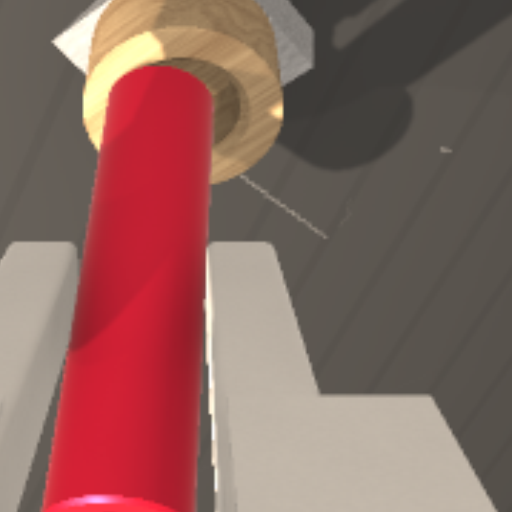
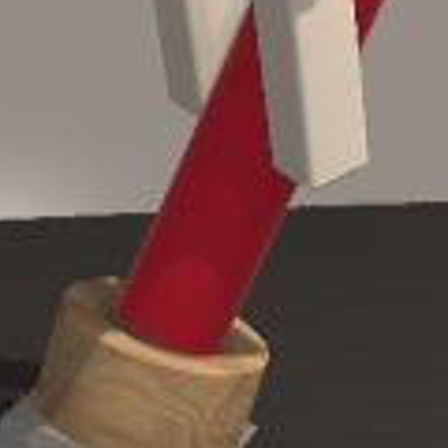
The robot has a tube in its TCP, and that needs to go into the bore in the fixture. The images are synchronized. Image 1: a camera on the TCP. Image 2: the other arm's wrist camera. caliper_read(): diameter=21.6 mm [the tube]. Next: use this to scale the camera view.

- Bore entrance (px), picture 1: (183, 114)
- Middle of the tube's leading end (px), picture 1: (160, 105)
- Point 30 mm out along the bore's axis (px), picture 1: (182, 215)
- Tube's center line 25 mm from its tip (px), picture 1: (151, 199)
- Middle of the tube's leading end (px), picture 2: (168, 326)
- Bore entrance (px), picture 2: (166, 323)
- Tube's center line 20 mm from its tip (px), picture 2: (211, 234)
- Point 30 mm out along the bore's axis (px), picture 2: (211, 180)
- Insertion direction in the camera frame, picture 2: [-0.26, 0.87, 0.42]
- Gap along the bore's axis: 1.5 mm
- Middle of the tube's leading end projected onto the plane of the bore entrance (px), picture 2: (166, 333)
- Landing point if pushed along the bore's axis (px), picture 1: (160, 101)

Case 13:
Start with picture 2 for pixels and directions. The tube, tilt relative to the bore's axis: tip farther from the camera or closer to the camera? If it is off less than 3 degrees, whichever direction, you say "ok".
ok

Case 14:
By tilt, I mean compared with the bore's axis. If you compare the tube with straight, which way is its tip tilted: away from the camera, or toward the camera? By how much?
Toward the camera, 2.1 degrees

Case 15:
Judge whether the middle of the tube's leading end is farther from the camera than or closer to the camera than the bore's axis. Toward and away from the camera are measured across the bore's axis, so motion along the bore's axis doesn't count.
Closer

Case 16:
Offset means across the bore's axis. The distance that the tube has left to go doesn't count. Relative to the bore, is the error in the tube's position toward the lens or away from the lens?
Toward the lens

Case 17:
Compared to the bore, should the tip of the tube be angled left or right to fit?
Right.

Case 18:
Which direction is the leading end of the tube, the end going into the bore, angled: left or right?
left
